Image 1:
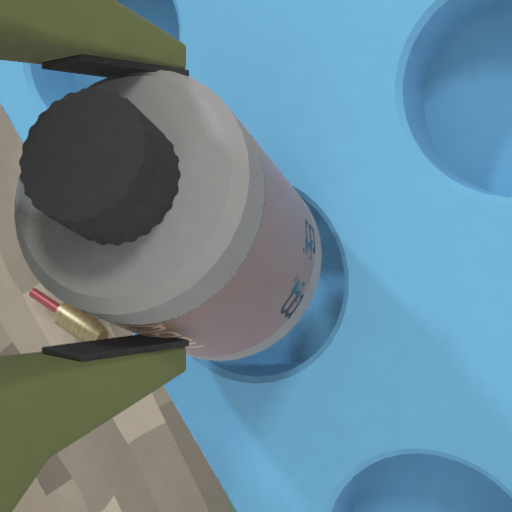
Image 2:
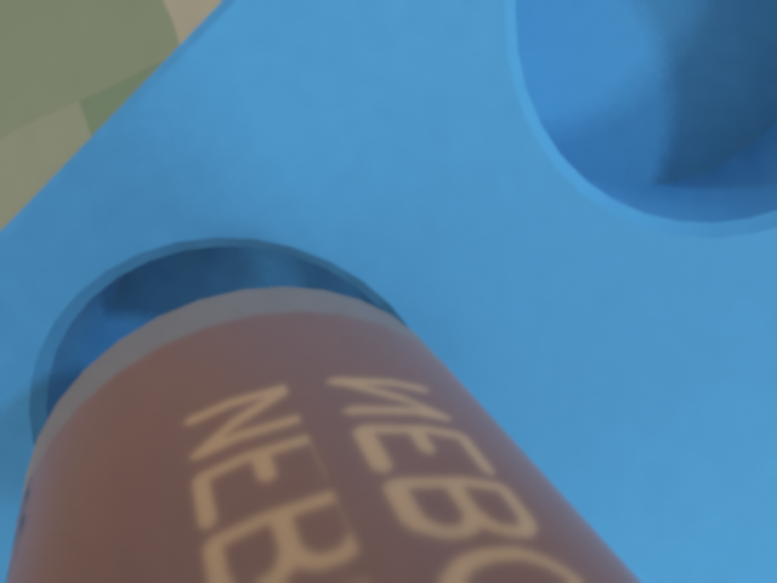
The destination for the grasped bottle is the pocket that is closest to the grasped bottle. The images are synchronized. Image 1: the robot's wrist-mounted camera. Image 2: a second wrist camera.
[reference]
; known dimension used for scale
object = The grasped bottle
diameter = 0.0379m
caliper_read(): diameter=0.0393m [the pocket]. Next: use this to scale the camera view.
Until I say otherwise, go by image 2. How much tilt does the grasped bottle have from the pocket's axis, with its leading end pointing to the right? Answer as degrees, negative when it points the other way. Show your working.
Leading end at [261, 473]
10 mm back along its center line: [284, 549]
If it were straight, that would be at [243, 550]
The difference has a component of 40.1 px to the right
At about 12.92 px/mm, that's 40.1 / 12.92 = 3.1 mm
Its rear end leans asin(3.1 / 10) = 18° that way, so its leading end points to the left
Answer: -18

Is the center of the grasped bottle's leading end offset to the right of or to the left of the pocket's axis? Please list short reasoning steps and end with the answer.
Leading end at [261, 473], pocket at [239, 433]
Gap along the axis ≈ 8.5 mm
Pushed straight in, it lands at [272, 424]
Its miss has a component of 29.6 px to the right
Scale that way ≈ 9.87 px/mm
Offset = 29.6 / 9.87 = 3.0 mm
Answer: right

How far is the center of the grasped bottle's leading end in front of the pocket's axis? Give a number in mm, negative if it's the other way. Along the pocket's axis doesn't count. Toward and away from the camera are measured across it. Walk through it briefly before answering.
Image 2: leading end at [261, 473], pocket at [239, 433]
Image 1: leading end at [226, 263], pocket at [247, 278]
Let g be the gap along the axis, d the offset away from image 2's camera, and s the offset to the right in image 2
s ≈ 3.0 mm
In image 2 it looks 2.9 mm out along the axis: 0.54 g + 0.84 d - 0.03 s = 2.9
In image 1 it looks 3.4 mm out along the axis: 0.41 g - 0.75 d - 0.52 s = 3.4
Solving: g = 8.6 mm, d = -1.9 mm
Answer: 1.9
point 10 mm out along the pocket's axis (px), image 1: [226, 282]
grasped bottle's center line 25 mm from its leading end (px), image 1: [177, 226]
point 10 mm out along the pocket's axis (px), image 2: [220, 494]
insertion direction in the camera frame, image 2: [-0.04, -0.34, 0.94]
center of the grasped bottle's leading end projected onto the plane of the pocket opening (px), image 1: [244, 261]

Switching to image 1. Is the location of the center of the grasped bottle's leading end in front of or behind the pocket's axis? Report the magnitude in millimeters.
0.0 mm
